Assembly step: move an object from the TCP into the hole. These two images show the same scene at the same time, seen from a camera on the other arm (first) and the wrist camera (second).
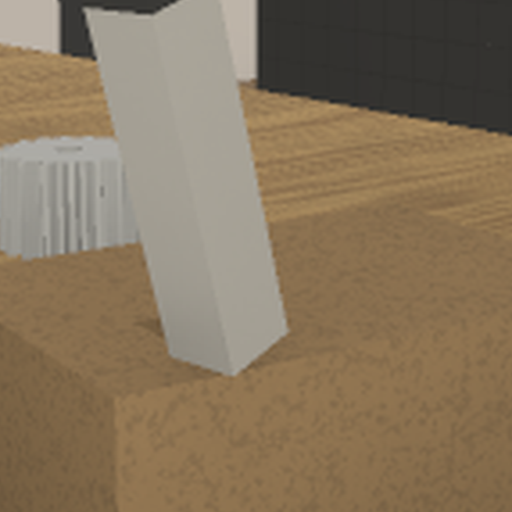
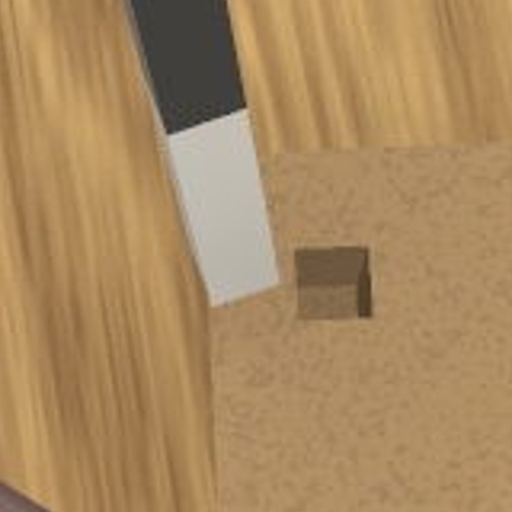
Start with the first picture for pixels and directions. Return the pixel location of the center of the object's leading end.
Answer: (229, 344)
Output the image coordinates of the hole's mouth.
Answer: (190, 326)
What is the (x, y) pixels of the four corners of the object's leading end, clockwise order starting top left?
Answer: (169, 356), (224, 314), (288, 332), (233, 376)
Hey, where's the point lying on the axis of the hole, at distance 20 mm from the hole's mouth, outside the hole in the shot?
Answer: (187, 141)
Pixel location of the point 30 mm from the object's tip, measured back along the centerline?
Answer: (166, 65)
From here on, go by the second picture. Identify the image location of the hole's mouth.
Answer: (333, 283)
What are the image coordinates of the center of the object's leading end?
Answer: (235, 266)
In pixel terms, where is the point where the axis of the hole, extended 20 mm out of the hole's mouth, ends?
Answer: (344, 242)
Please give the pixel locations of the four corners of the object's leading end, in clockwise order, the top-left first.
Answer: (191, 249), (257, 226), (280, 283), (212, 307)
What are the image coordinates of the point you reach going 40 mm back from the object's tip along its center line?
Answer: (190, 72)
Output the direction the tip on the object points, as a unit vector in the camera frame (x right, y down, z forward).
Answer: [0.15, 0.47, 0.87]
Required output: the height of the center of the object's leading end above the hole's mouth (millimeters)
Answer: 1.7 mm
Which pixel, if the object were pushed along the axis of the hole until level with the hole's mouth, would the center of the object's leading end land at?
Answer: (235, 269)
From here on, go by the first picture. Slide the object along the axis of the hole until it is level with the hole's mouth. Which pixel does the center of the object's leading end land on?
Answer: (229, 360)
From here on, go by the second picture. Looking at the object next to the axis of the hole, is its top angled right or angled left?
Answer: left
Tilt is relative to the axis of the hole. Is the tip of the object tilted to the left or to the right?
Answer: The tip is tilted to the right.
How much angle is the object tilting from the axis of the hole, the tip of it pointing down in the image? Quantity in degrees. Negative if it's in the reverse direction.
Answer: 15.7
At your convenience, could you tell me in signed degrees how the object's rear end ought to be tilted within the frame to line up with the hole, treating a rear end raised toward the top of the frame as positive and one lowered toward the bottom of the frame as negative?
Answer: -15.7°
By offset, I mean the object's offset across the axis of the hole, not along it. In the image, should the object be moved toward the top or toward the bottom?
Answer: Bottom
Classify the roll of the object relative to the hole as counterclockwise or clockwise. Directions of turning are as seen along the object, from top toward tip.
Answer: counterclockwise
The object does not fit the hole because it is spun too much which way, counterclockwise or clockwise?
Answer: counterclockwise
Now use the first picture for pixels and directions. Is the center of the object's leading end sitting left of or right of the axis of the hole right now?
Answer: right
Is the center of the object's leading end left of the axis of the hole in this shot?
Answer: no
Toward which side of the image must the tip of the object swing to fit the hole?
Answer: Left
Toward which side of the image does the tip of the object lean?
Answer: Right
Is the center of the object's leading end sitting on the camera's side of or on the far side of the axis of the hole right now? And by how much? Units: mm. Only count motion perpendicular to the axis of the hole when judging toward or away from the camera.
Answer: camera's side, 11.3 mm
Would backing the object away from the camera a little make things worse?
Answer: No
